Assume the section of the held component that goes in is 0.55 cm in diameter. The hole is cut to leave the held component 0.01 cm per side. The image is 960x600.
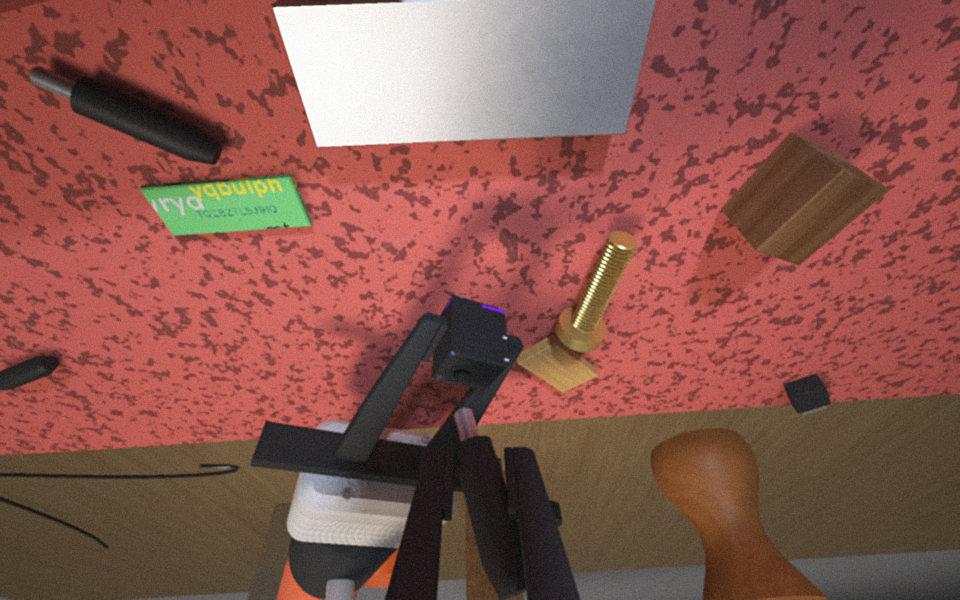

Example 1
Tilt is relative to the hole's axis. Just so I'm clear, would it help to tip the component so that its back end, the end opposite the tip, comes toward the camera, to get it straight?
No
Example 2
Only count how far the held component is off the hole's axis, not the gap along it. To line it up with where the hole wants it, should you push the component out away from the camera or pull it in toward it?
Pull in
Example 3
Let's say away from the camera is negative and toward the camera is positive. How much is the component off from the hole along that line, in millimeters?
-6 mm
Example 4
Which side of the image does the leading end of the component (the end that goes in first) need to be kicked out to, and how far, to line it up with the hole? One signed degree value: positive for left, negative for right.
-15°
